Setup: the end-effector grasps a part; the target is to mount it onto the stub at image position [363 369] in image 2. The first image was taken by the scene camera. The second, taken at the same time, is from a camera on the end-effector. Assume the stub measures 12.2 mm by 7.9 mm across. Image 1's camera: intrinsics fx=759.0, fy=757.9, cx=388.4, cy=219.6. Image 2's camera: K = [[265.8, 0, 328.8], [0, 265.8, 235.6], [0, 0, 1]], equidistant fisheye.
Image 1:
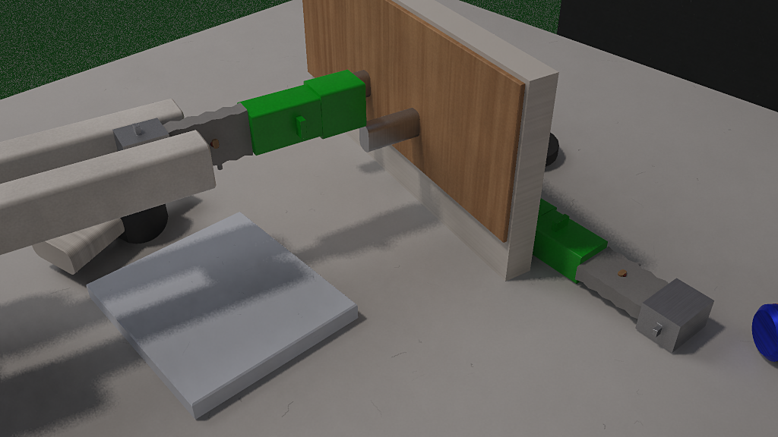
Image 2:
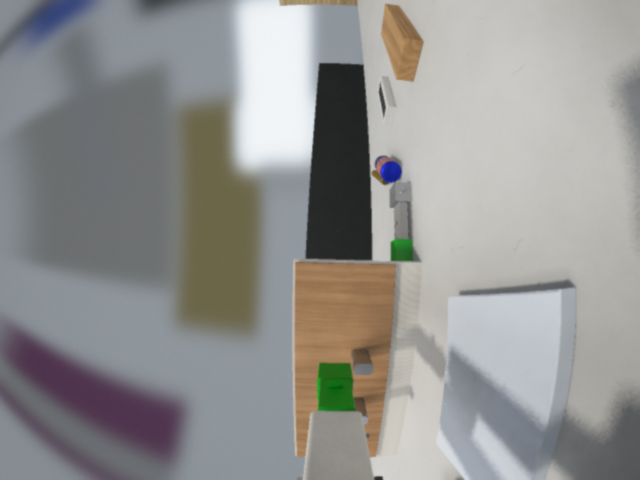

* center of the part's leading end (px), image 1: [357, 97]
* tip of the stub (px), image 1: [364, 137]
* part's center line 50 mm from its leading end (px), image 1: [239, 131]
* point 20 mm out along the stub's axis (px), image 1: [320, 151]
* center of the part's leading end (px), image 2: [334, 373]
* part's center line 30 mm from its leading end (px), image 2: [335, 399]
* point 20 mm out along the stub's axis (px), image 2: [368, 385]
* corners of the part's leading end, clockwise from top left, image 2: [318, 362], [350, 362], [349, 383], [318, 383]
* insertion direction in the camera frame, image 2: [0.00, 0.03, 1.00]
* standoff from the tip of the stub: 1.5 mm
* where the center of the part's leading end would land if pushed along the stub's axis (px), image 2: [334, 372]
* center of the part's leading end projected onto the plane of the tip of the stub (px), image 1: [360, 96]
